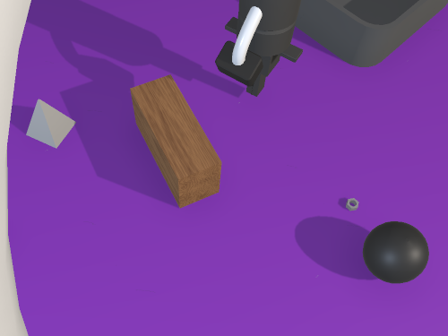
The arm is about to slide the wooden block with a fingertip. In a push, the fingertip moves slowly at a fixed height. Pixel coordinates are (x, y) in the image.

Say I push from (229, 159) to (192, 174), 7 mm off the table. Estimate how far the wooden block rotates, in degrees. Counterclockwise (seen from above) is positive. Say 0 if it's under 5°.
-29
